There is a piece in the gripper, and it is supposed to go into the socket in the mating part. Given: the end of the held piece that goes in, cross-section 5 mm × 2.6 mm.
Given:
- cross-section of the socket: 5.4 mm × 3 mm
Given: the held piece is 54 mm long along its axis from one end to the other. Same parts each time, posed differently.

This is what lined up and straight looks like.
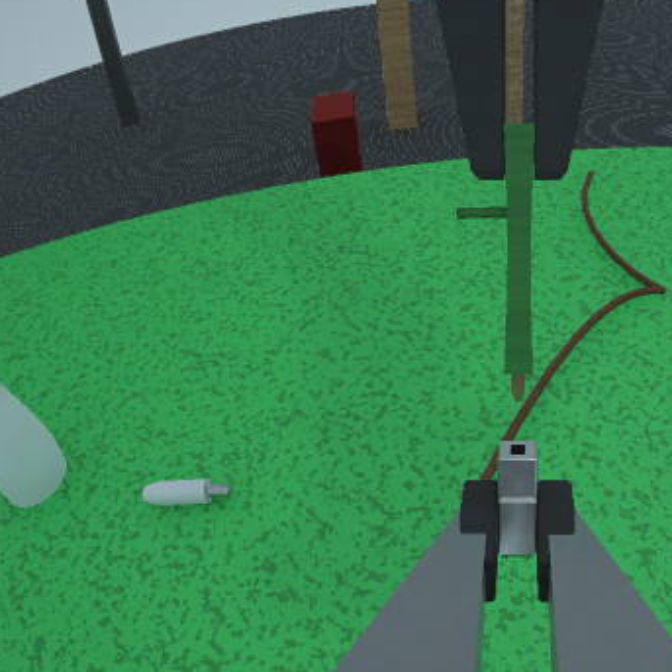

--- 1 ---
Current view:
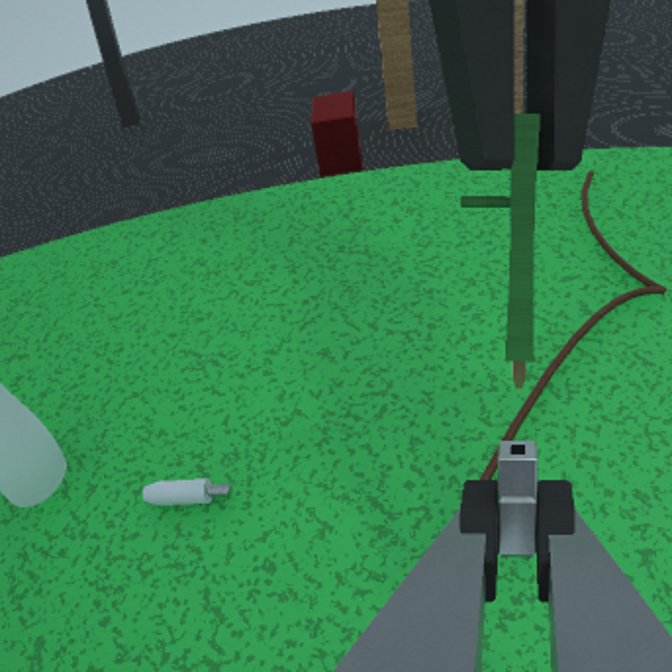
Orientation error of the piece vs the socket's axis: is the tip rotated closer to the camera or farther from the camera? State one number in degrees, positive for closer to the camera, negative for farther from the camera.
0
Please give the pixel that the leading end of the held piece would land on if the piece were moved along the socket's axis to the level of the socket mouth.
[518, 445]

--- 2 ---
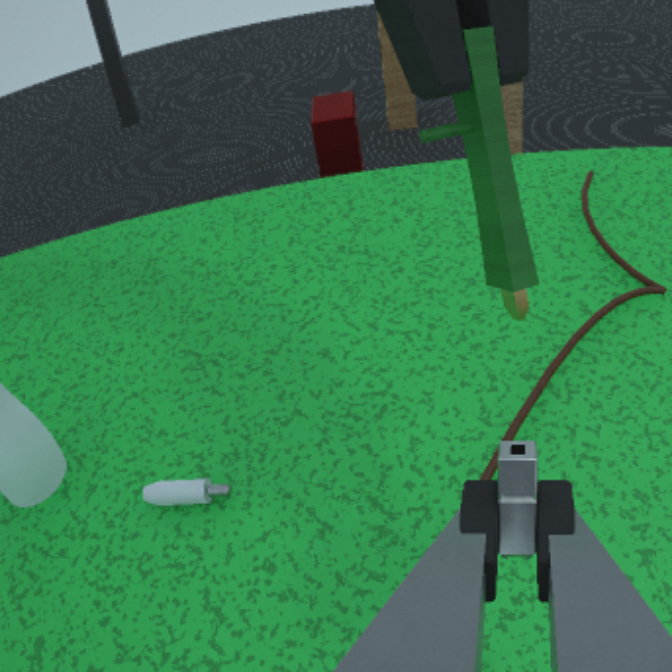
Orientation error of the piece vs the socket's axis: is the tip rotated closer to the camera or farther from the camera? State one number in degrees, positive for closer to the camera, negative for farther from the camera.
-6
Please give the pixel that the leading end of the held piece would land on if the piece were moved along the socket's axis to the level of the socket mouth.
[517, 455]

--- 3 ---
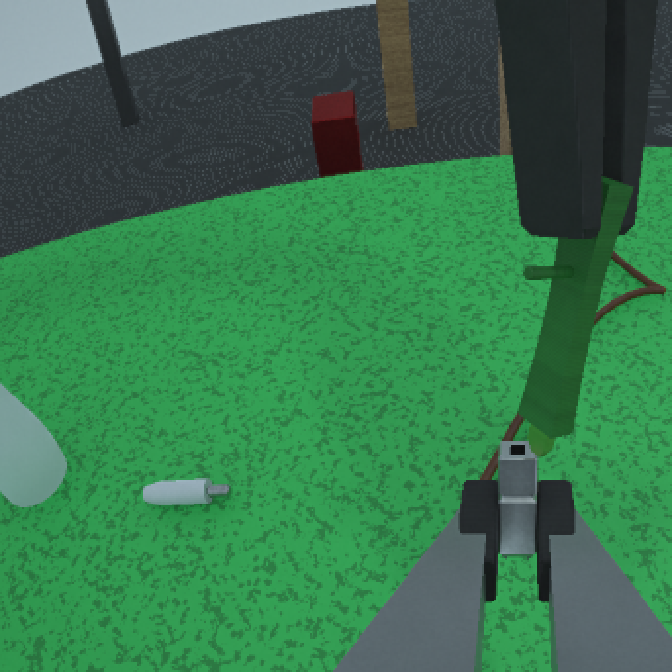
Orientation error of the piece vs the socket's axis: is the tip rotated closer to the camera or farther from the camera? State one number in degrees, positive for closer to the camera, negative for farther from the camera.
-8
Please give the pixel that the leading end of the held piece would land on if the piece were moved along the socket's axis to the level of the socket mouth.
[537, 464]
